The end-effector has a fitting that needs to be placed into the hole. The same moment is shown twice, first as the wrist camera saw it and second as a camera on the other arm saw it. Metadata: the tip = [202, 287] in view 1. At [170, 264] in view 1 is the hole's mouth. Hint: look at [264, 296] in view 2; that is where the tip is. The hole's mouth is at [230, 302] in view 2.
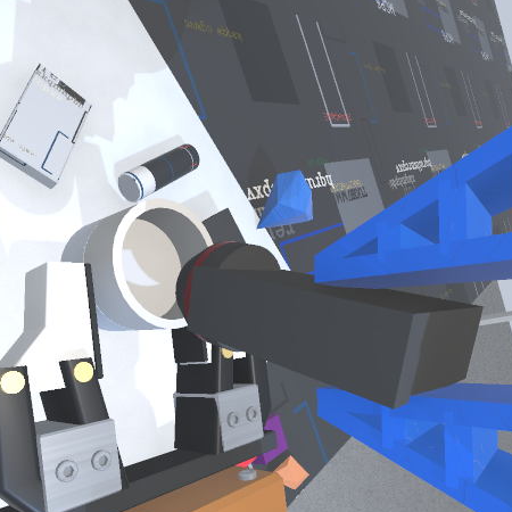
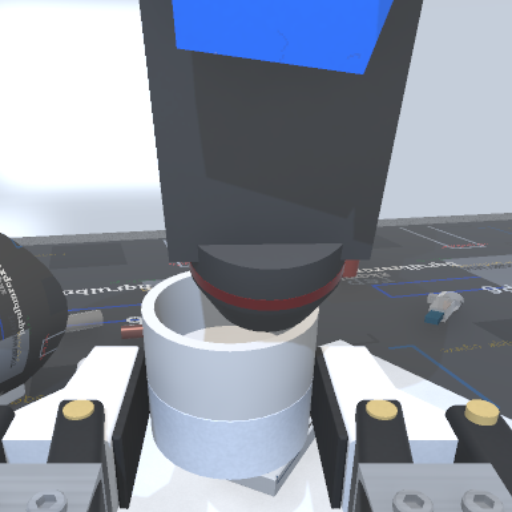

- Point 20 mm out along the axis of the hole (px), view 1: [226, 251]
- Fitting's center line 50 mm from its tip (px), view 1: [389, 337]
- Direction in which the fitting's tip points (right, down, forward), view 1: [-0.68, -0.24, 0.69]
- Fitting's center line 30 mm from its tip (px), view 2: [271, 128]
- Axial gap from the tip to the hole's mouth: 5 mm
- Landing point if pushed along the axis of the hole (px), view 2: [263, 320]
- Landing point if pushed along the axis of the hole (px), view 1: [190, 289]

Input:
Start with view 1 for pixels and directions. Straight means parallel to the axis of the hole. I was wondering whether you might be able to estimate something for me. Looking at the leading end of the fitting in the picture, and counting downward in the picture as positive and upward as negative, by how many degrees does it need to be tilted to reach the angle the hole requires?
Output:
+15°

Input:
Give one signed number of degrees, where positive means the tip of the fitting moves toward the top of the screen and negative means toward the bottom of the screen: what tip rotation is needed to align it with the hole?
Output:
-15

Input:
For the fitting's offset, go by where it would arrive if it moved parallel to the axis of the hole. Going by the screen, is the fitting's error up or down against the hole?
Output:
The error is down on the screen.

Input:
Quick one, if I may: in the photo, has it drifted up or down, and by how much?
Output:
Down, 7 mm

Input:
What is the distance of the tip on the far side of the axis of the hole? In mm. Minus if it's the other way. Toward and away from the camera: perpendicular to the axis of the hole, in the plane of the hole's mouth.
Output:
5
